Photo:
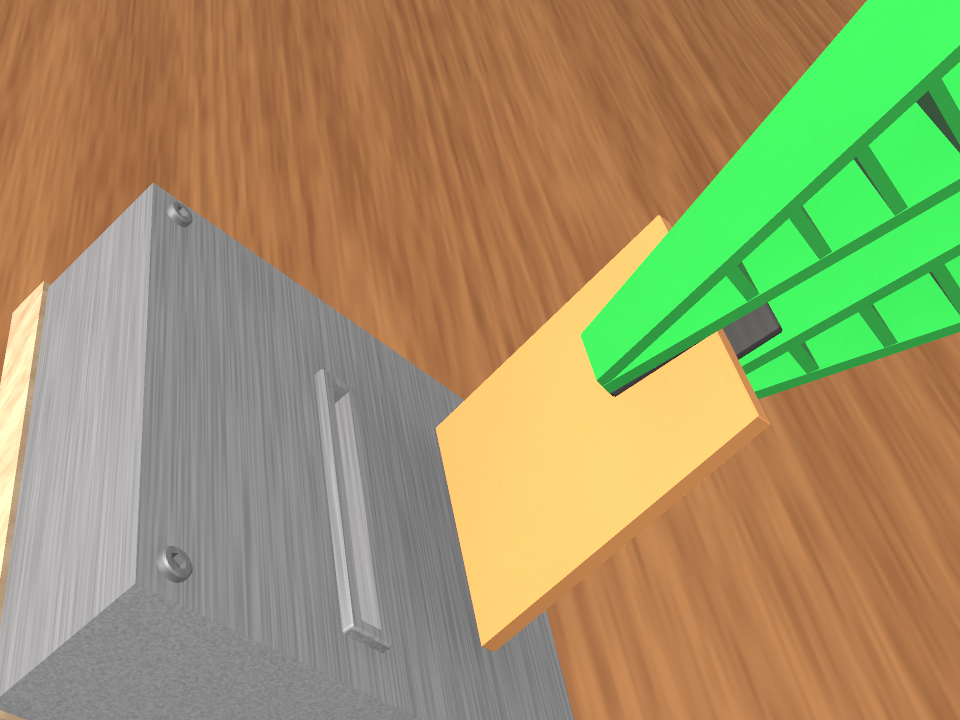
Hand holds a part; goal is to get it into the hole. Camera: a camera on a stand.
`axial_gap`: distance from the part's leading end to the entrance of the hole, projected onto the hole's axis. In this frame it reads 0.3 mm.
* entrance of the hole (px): (354, 494)
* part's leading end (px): (462, 531)
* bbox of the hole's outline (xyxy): [331, 380, 381, 630]
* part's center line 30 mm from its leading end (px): (576, 428)
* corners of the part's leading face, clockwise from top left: (435, 428), (446, 434), (494, 652), (480, 647)
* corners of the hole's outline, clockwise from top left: (331, 380), (348, 391), (381, 630), (361, 619)
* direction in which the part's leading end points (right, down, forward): [-0.66, 0.64, 0.40]
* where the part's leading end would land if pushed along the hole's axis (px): (460, 532)
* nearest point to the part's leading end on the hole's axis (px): (355, 493)
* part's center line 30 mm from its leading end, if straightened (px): (588, 436)

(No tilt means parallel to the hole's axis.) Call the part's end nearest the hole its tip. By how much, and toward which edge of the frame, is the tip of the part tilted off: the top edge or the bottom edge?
4° toward the bottom edge

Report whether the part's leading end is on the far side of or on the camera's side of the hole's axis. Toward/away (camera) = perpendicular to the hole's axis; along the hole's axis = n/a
far side

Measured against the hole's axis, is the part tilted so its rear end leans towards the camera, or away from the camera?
towards

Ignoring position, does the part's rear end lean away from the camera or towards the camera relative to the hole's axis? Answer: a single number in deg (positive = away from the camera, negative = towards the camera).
-4

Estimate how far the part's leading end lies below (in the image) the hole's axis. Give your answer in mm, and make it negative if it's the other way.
16

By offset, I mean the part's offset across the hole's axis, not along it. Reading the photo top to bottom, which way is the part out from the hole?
Toward the bottom
